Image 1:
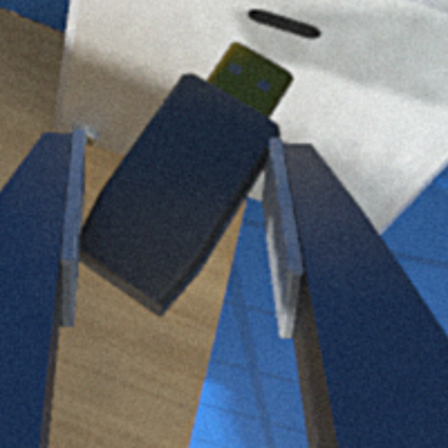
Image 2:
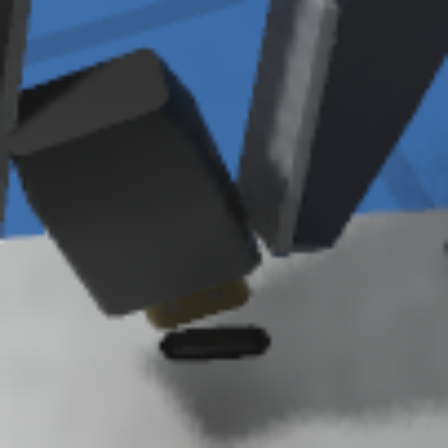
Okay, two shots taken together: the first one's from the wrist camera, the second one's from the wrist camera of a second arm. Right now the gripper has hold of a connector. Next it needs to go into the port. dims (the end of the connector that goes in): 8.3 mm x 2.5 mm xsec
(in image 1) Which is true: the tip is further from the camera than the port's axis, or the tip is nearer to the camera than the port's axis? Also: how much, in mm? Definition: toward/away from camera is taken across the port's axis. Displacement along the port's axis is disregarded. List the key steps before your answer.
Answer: Image 1: tip at (263, 60), port at (284, 23)
Image 2: tip at (200, 306), port at (215, 343)
Let g be the gap along the axis, d the offset away from image 1's camera, and s the offset to the right in image 1
s ≈ -1.4 mm
In image 1 it looks 4.6 mm out along the axis: 0.84 g + 0.54 d = 4.6
In image 2 it looks 2.8 mm out along the axis: 0.54 g - 0.81 d + 0.24 s = 2.8
Solving: g = 5.6 mm, d = -0.2 mm
So: nearer, 0.2 mm
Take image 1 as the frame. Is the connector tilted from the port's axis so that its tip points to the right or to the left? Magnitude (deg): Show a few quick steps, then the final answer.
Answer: Tip at (263, 60)
20 mm back along its center line: (169, 202)
If it were straight, that would be at (223, 223)
The difference has a component of 58.1 px to the left
At about 9.69 px/mm, that's 58.1 / 9.69 = 6.0 mm
Its back end leans asin(6.0 / 20) = 17° that way, so its tip points to the right
So: right, 17°
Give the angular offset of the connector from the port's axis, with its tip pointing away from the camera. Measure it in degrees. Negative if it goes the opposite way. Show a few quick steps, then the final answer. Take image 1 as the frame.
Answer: If it were straight, the connector would be seen about 60° from end-on
It's seen about 64° from end-on
Its back end leans 64 - 60 = 4° further from the camera, so its tip points nearer to the camera
So: -4
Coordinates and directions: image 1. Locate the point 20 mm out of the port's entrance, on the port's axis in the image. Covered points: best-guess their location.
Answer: (247, 178)
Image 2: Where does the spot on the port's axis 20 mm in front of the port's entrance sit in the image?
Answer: (225, 193)
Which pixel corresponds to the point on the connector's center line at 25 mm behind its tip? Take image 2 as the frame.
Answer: (105, 140)
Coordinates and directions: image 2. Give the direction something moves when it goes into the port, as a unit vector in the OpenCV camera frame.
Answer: [0.03, 0.62, 0.78]
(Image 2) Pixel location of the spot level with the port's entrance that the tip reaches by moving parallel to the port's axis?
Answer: (198, 344)
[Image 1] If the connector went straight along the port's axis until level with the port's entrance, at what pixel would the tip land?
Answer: (272, 20)
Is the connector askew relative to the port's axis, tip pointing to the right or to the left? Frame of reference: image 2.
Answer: right
